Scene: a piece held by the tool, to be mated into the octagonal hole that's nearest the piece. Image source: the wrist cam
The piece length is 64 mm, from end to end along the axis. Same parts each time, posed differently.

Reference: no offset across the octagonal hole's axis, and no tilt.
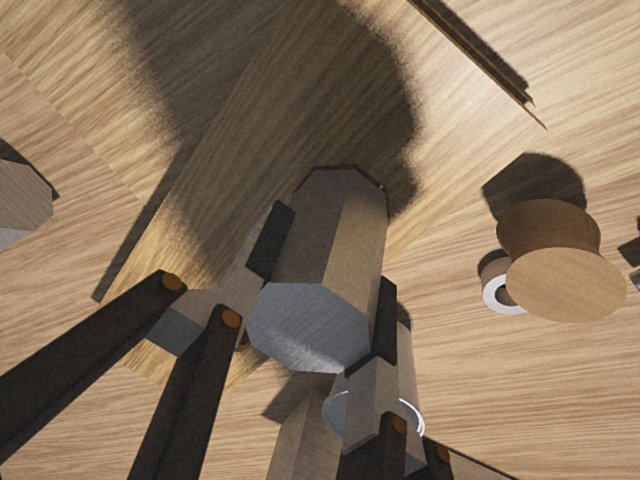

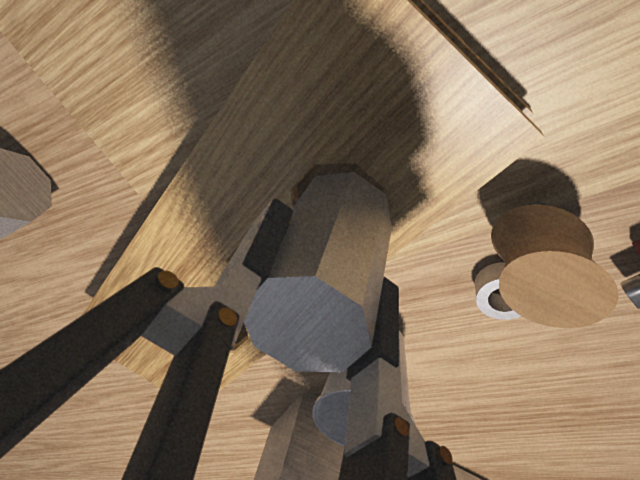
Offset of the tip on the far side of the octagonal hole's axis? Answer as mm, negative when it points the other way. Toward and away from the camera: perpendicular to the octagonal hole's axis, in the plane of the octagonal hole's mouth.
0.7

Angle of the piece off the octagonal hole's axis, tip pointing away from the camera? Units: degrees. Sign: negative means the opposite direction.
1

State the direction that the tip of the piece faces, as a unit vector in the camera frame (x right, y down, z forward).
[0.22, -0.55, 0.81]

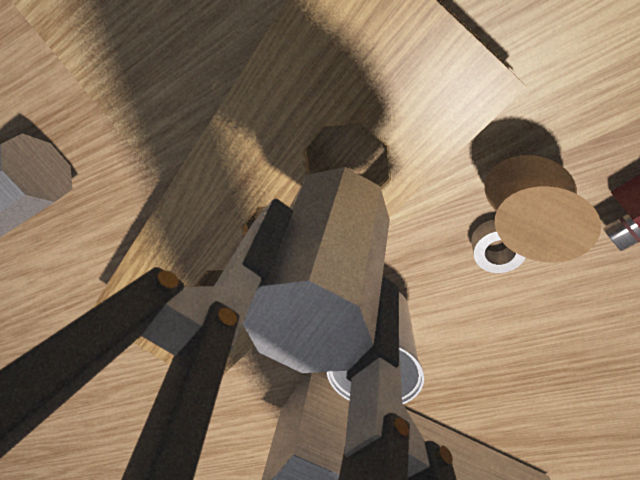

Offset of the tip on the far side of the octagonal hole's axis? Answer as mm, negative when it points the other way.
5.5

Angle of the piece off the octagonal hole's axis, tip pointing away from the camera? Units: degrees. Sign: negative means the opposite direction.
-4

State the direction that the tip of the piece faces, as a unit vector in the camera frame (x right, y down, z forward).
[0.19, -0.59, 0.78]
